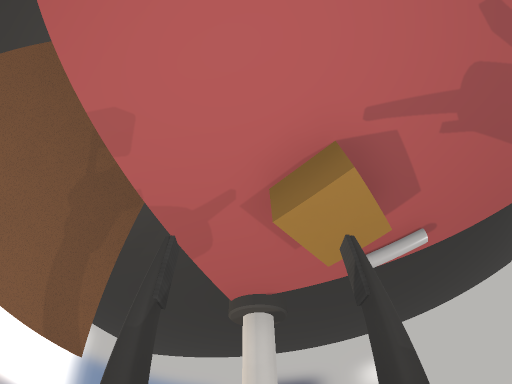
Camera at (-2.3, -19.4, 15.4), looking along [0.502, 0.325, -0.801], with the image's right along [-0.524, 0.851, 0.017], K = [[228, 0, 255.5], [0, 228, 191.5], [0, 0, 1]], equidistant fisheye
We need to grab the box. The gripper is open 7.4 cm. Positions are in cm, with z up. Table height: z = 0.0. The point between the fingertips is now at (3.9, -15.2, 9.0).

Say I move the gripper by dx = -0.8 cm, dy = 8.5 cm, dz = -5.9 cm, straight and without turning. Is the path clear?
No
